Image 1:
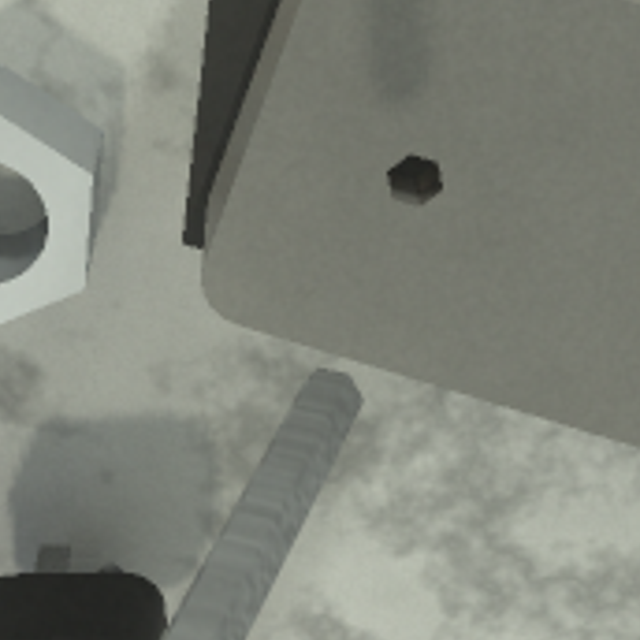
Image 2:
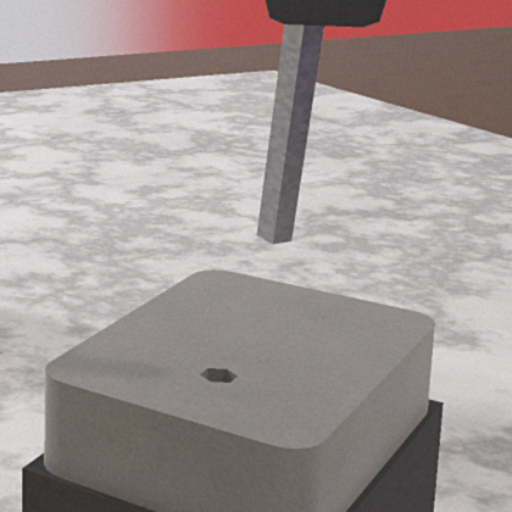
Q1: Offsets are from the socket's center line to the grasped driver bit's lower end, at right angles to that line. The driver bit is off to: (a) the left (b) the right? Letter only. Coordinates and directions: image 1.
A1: a
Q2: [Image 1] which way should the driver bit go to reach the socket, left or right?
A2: right
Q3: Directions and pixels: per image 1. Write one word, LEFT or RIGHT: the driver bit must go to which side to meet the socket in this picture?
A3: RIGHT
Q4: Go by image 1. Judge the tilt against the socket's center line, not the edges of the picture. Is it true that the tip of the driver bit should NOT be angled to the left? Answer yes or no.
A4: no
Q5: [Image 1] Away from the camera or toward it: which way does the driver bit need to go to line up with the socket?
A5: toward
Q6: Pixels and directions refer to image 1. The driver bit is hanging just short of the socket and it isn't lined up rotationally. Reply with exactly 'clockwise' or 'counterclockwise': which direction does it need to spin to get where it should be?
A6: clockwise
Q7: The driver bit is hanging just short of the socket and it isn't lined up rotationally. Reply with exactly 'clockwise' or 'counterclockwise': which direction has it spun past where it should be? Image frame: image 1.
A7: counterclockwise
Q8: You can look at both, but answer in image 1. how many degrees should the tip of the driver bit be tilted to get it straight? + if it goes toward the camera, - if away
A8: -2°
